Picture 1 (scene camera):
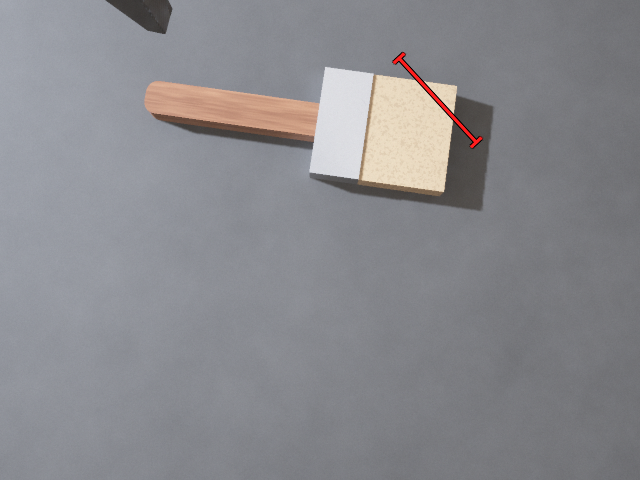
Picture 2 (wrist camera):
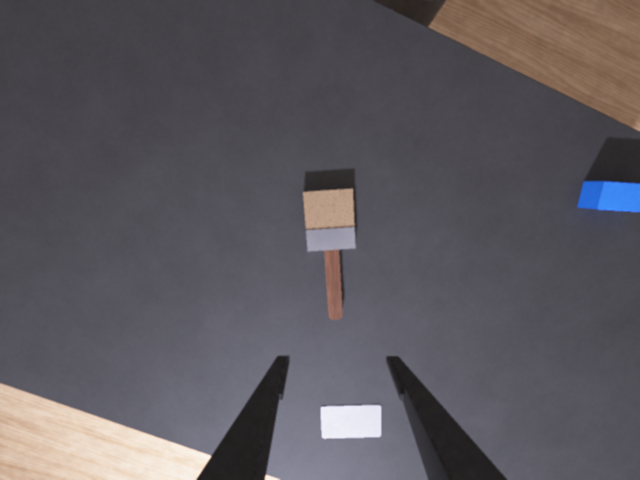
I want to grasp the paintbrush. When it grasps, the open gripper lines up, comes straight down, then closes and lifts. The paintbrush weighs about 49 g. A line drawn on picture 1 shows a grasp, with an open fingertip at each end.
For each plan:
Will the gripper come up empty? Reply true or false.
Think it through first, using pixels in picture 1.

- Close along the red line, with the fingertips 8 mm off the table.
Open fingertips: [399, 58] and [476, 142]
Way in: clear.
The fingers overlap it by 4 mm from their tips.
They meet a corner or a slope.
That's too steep for friction to hold.
Answer: true
